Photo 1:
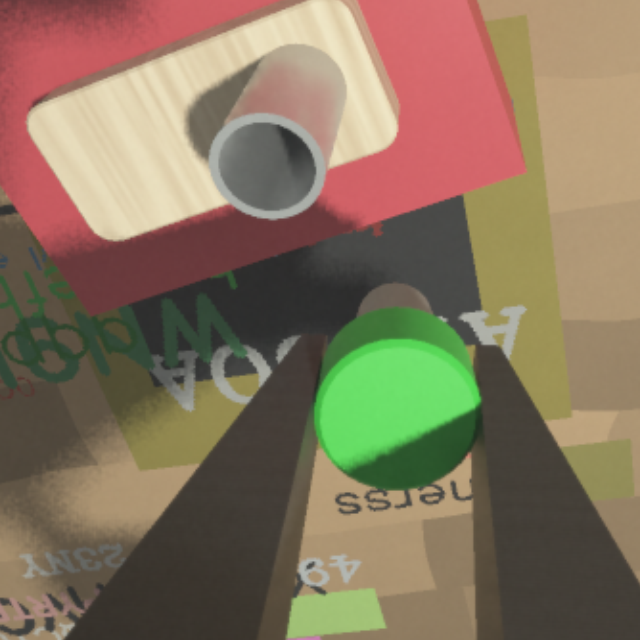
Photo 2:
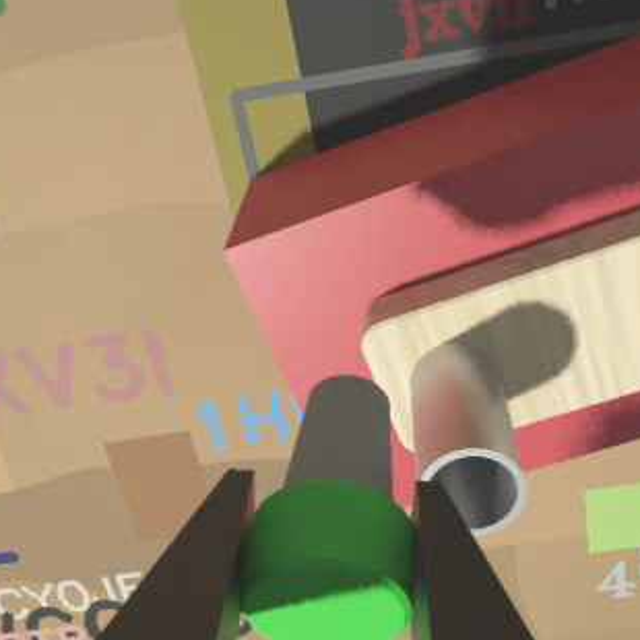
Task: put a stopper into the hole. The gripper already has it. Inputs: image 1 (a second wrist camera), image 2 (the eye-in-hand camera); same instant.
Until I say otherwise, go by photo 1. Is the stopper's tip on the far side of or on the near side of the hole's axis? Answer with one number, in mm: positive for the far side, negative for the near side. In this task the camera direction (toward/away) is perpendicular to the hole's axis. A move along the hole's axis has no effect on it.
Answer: +21.0
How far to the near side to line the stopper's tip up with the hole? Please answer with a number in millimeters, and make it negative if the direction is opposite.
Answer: +21.0
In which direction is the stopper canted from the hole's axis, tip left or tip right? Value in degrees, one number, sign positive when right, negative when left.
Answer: 0
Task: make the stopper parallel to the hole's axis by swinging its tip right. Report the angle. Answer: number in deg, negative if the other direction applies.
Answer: 0
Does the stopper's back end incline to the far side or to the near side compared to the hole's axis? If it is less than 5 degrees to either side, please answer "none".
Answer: near side
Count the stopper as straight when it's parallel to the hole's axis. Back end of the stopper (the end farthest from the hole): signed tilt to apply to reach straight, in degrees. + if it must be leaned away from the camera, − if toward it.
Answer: 14°
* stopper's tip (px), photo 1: (394, 318)
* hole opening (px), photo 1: (267, 167)
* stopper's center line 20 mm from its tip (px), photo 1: (396, 359)
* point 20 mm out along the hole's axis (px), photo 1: (246, 216)
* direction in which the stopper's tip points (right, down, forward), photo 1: [-0.06, -0.27, 0.96]
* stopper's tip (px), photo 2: (348, 404)
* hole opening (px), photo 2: (471, 493)
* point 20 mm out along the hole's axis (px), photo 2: (481, 560)
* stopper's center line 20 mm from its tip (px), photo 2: (338, 492)
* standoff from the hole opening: 10.5 mm
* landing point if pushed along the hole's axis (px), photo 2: (350, 375)
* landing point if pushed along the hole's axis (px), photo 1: (397, 289)
